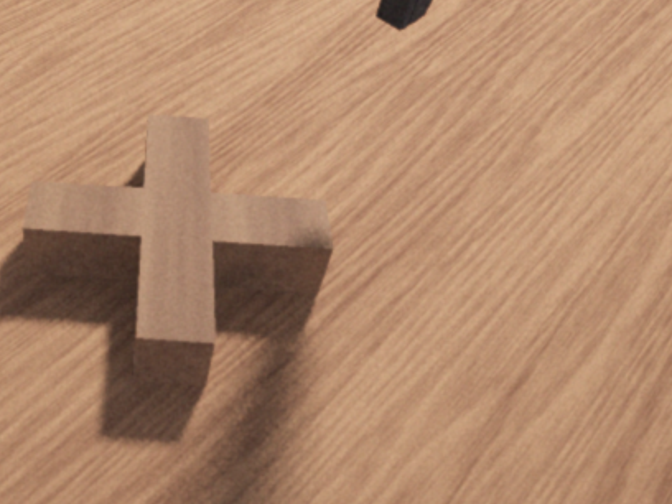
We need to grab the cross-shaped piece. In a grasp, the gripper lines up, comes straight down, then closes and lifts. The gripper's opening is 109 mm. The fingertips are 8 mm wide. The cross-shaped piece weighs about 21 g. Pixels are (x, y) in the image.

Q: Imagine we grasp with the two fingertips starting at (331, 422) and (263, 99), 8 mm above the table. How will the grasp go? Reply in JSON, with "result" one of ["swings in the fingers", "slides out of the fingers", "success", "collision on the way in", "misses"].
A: {"result": "success"}
